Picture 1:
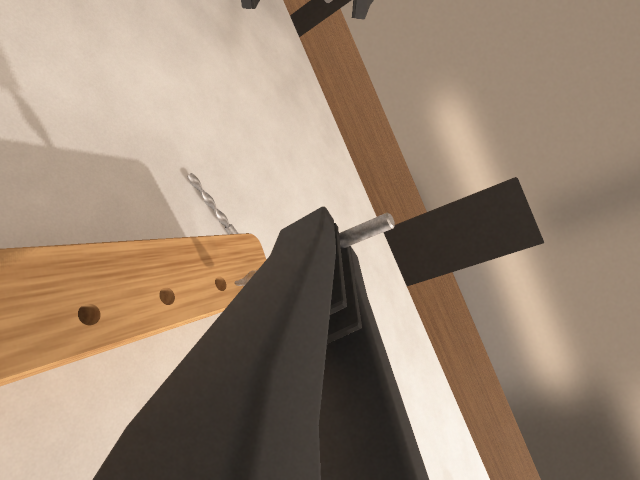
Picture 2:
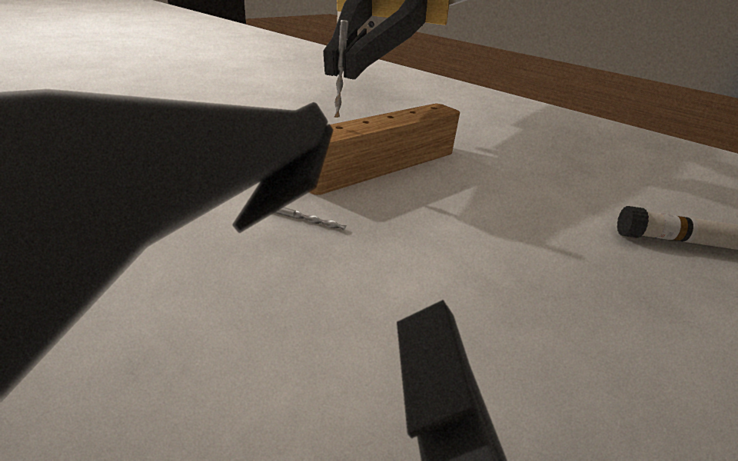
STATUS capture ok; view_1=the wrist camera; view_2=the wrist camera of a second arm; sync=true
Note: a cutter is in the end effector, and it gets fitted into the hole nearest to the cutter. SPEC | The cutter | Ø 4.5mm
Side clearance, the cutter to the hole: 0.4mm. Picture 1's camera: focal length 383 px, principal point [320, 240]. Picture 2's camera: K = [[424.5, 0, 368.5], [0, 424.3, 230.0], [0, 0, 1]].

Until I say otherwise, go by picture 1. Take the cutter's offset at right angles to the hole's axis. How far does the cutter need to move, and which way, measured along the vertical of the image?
2.1 mm toward the top
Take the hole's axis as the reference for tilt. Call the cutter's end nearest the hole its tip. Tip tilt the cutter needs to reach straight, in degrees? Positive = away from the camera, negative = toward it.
-3°
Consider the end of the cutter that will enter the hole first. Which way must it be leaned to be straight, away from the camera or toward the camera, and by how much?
Toward the camera, 3°
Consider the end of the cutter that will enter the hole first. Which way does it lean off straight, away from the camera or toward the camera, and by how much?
Away from the camera, 3°
